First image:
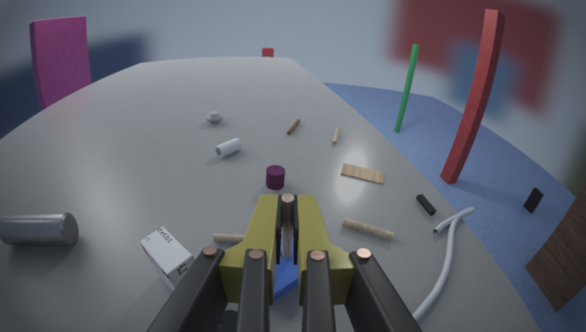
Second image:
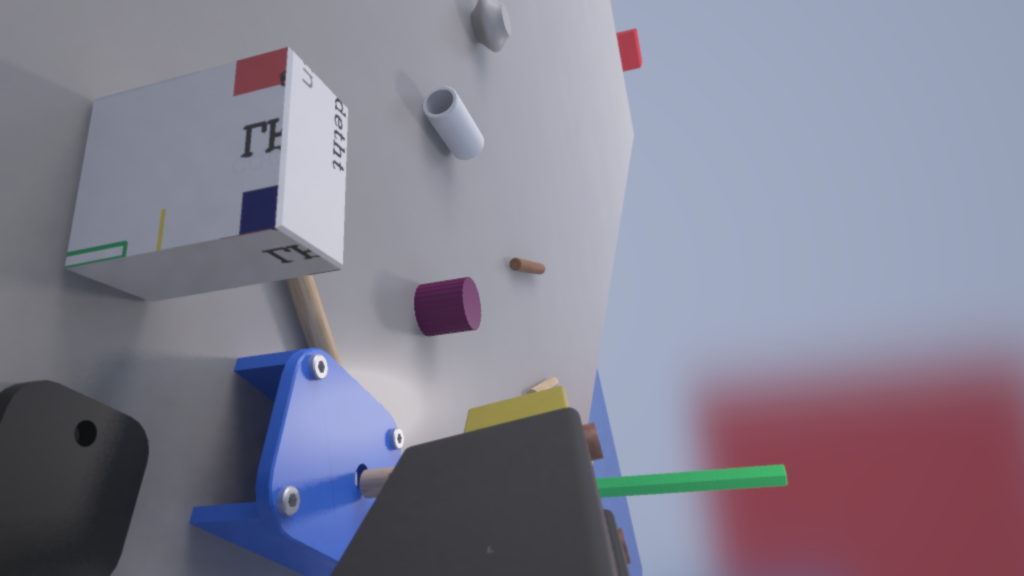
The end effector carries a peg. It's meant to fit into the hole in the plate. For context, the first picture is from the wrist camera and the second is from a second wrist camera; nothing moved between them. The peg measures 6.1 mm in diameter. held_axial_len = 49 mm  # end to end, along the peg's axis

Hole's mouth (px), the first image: (285, 254)
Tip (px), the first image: (286, 253)
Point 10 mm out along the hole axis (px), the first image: (286, 244)
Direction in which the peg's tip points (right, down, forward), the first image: [-0.02, 0.83, 0.56]
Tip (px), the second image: (367, 484)
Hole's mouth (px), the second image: (362, 478)
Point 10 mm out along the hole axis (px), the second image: (404, 475)
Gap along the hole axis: 0.001 m
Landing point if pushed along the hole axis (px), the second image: (362, 484)
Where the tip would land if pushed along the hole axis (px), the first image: (286, 255)
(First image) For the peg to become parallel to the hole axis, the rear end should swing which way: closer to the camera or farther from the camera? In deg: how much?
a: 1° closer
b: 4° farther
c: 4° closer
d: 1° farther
b
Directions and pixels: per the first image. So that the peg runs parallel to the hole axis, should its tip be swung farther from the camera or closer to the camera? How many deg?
4° closer
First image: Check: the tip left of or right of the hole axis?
Right
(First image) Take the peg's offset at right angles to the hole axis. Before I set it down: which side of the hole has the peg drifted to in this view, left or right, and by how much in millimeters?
Right, 1 millimeter
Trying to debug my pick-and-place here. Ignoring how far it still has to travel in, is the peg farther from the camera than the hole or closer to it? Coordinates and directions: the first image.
Closer
